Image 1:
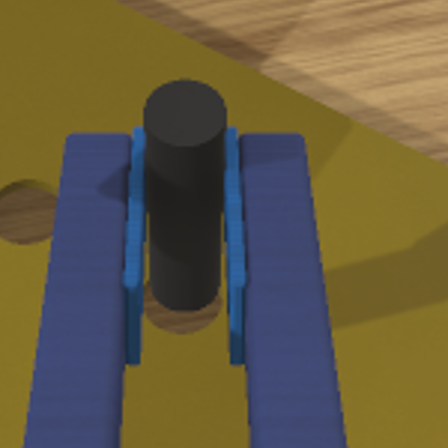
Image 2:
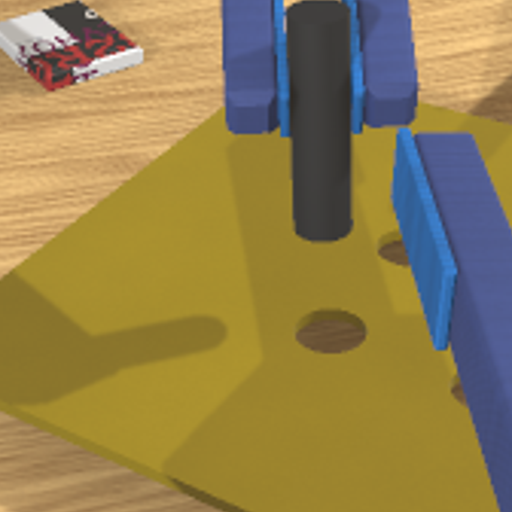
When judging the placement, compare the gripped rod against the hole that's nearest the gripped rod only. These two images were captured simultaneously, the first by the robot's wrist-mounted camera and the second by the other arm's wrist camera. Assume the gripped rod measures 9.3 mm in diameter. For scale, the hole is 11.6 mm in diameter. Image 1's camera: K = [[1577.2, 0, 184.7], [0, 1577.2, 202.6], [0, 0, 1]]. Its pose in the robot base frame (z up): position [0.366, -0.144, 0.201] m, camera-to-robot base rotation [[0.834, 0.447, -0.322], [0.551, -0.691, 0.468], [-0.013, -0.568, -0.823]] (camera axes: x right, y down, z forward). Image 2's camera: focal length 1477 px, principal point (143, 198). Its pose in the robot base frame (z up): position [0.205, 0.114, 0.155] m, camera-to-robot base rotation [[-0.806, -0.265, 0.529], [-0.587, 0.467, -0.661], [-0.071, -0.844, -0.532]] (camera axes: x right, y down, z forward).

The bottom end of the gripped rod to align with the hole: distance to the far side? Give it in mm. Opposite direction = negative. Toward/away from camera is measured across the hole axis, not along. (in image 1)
6.8
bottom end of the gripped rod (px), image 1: (185, 281)
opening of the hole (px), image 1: (181, 298)
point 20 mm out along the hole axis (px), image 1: (179, 219)
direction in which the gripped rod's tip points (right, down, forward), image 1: [0.00, 0.55, 0.84]
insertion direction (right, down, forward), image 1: [0.01, 0.57, 0.82]
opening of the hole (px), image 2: (330, 330)
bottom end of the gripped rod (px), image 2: (323, 226)
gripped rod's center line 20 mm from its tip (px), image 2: (320, 114)
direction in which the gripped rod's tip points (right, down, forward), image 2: [0.08, 0.85, 0.51]
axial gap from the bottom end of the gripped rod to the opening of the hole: 15.5 mm
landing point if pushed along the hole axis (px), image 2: (323, 305)
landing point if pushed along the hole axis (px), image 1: (186, 340)
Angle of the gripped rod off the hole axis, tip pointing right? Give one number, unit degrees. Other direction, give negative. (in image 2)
1
